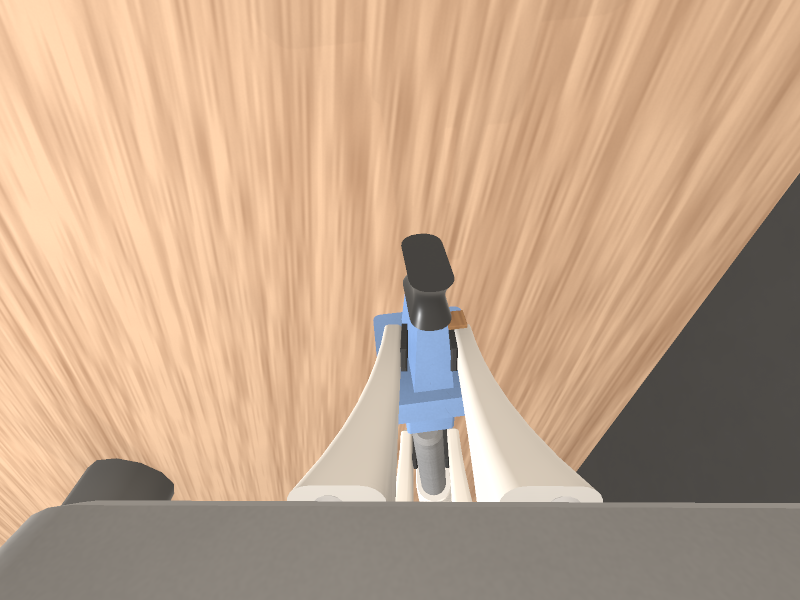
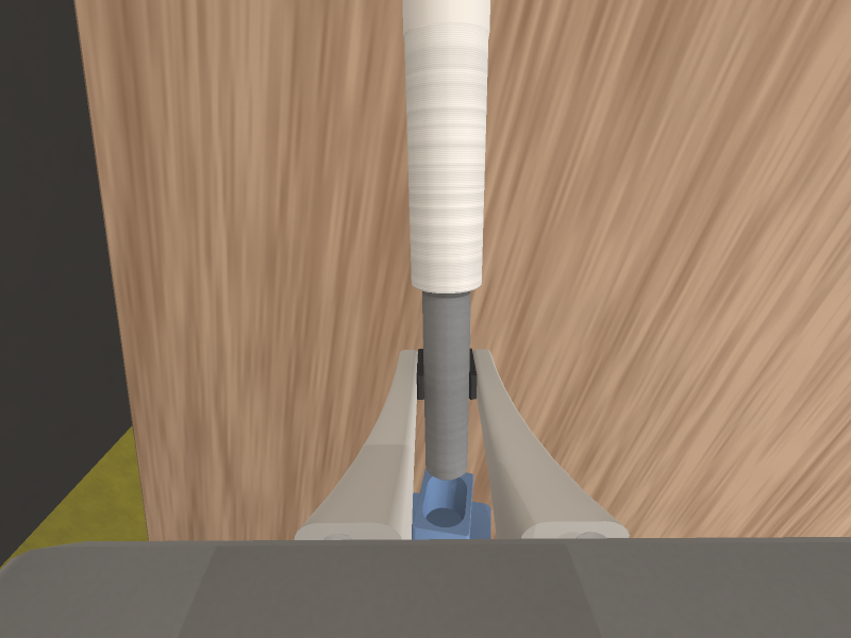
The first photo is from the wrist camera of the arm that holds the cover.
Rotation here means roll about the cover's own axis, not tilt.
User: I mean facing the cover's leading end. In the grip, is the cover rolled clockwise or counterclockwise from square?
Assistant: clockwise

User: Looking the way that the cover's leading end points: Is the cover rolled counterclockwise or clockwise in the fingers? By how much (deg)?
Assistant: counterclockwise, 8°
